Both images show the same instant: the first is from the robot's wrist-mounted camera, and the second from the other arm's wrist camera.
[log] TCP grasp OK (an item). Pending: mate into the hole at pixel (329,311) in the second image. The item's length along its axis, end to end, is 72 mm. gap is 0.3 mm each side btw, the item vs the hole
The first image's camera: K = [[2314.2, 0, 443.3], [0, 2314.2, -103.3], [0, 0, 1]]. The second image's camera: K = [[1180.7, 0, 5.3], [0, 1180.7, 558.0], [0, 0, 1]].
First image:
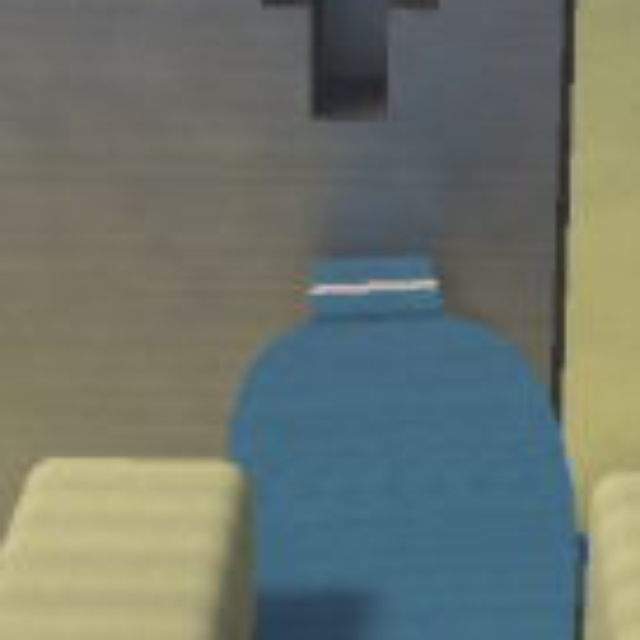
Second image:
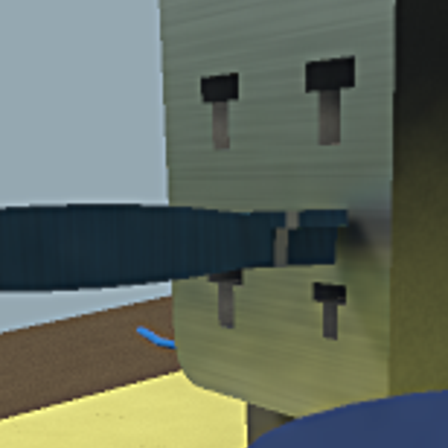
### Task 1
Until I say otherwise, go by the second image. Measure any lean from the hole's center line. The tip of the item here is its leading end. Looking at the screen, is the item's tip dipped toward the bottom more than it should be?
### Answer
Yes
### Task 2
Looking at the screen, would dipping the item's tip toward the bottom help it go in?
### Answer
No
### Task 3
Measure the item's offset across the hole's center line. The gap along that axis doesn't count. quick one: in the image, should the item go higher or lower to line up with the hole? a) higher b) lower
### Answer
b
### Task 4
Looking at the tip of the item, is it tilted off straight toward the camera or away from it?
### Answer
Away
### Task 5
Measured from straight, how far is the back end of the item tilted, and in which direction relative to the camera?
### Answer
4°, toward the camera
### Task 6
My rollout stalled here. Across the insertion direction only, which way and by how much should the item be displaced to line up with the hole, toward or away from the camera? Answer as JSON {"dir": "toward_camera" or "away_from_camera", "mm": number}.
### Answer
{"dir": "away_from_camera", "mm": 3.4}
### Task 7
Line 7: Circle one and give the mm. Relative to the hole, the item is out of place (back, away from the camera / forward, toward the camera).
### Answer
Forward, toward the camera, 3.4 mm
